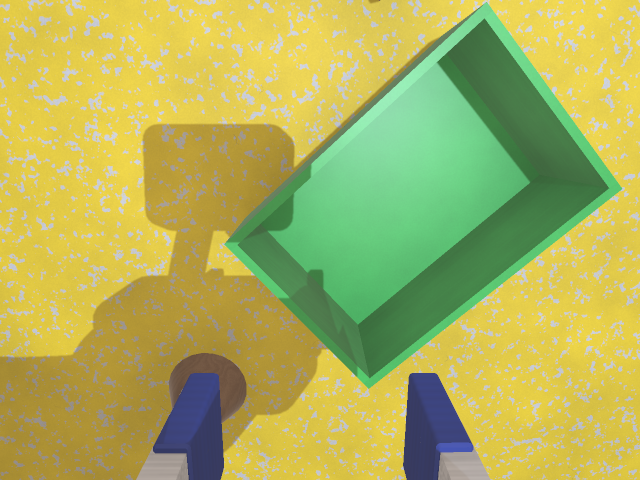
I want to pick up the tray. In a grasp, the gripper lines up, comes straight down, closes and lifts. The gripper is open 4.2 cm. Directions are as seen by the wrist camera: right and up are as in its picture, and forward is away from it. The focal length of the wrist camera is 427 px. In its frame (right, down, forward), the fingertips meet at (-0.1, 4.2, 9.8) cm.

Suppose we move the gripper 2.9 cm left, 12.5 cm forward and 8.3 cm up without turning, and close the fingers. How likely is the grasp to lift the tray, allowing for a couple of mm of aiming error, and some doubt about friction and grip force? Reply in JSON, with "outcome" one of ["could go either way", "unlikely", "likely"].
{"outcome": "unlikely"}

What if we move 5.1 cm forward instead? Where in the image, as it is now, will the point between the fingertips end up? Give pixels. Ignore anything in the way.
(316, 359)
